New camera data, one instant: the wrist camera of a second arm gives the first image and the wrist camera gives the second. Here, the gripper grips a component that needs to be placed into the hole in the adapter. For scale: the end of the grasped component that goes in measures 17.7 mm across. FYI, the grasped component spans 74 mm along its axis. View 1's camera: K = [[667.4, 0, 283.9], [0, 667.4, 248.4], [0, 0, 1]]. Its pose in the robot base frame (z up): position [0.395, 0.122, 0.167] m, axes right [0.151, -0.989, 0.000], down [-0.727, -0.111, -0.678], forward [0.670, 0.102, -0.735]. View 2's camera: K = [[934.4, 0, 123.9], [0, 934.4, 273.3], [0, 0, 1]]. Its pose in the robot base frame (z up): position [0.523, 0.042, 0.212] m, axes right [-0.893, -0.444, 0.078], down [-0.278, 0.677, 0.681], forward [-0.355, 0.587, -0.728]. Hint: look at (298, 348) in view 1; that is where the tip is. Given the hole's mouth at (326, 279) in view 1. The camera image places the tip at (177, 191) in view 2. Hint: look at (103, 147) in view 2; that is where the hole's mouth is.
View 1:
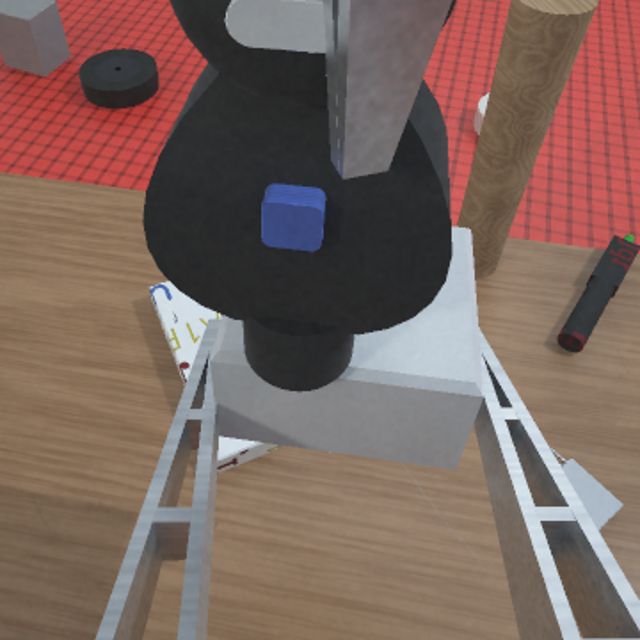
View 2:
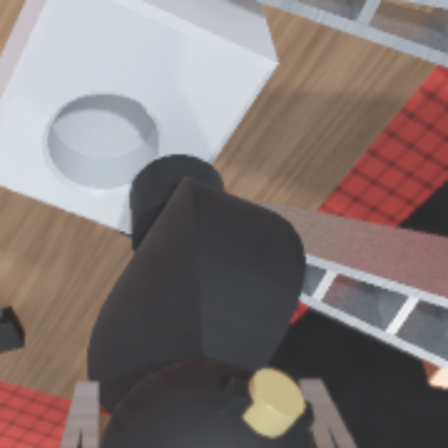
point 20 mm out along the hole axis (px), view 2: (104, 216)
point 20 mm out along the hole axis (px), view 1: (332, 194)

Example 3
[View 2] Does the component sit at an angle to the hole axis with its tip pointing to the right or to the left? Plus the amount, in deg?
0°
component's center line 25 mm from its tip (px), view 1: (302, 236)

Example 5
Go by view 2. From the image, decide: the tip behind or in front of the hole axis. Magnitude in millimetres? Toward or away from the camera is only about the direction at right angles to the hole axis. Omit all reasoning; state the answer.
11 mm behind

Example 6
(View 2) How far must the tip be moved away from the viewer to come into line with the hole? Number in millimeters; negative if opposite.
-11
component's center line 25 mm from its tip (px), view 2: (186, 281)
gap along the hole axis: 0 mm
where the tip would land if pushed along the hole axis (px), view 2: (176, 190)
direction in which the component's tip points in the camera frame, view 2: [-0.02, -0.66, 0.75]
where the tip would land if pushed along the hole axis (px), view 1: (298, 349)
